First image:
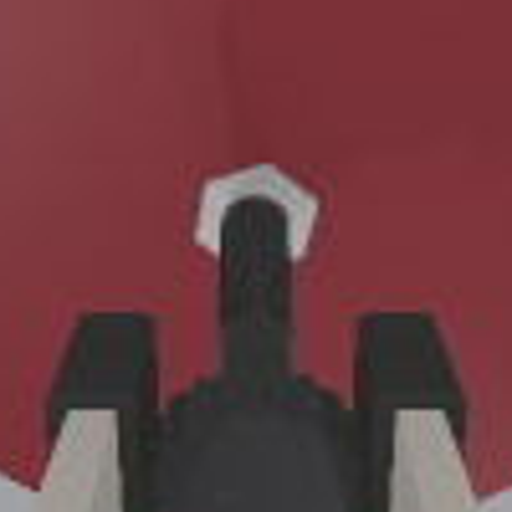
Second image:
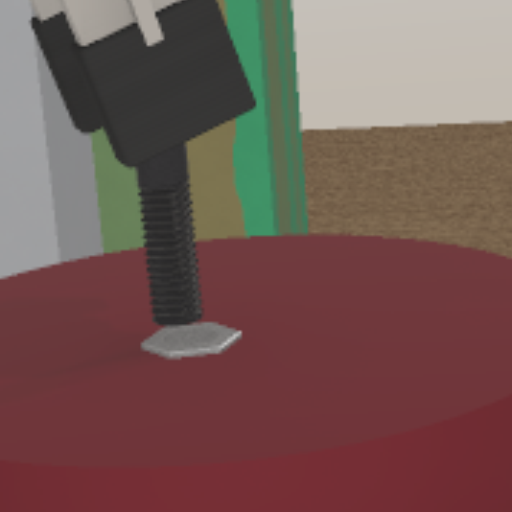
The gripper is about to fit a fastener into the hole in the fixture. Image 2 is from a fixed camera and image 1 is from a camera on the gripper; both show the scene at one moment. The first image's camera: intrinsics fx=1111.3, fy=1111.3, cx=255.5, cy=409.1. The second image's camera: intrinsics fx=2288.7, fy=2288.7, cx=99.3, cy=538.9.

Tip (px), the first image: (255, 225)
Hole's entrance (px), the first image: (255, 223)
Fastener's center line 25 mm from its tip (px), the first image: (255, 335)
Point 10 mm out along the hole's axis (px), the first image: (255, 263)
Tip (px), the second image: (178, 318)
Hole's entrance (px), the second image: (190, 336)
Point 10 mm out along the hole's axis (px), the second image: (186, 285)
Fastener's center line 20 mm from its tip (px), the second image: (167, 215)
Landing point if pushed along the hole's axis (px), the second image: (179, 338)
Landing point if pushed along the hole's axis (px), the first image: (255, 210)
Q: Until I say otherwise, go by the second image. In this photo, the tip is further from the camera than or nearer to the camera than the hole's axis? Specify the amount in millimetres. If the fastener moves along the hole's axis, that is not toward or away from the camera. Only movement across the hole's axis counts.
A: 0.7 mm nearer
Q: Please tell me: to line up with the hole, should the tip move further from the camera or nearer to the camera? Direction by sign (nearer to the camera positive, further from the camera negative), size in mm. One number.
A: -0.7
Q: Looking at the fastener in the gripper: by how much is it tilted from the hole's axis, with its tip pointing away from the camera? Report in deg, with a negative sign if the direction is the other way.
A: 0
